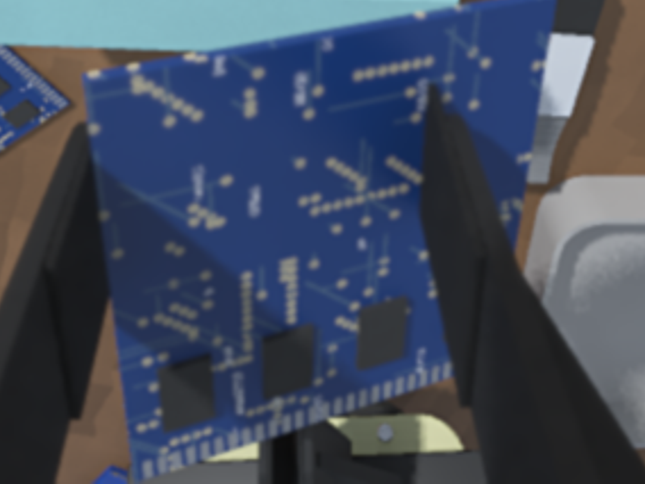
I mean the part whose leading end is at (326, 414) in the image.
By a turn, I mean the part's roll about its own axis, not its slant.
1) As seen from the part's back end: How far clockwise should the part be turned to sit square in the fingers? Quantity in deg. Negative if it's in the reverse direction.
18

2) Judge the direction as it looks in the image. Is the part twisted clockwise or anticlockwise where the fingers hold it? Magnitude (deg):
anticlockwise, 18 degrees

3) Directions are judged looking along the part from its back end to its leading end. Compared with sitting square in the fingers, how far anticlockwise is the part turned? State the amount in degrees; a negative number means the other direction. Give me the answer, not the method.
18

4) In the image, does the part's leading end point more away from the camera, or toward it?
away
